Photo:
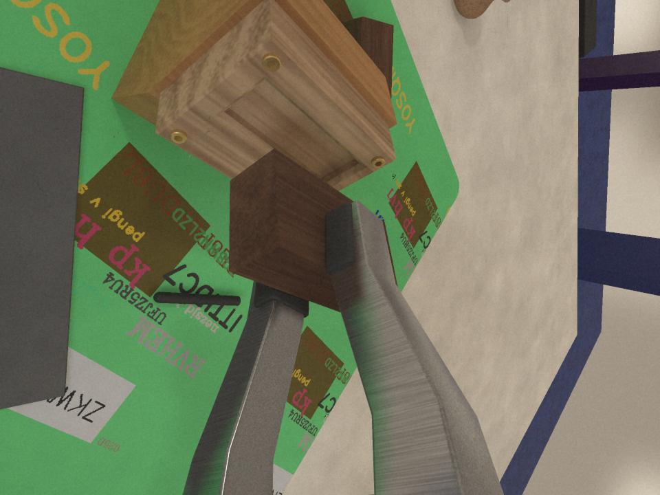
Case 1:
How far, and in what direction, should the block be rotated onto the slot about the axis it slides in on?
3 degrees clockwise
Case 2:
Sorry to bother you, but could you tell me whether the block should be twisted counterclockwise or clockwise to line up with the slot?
Clockwise
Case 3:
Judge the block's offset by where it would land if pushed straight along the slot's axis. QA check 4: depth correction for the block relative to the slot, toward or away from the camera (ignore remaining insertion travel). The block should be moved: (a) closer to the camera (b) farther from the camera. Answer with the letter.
b
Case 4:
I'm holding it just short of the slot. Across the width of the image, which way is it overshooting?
To the right.
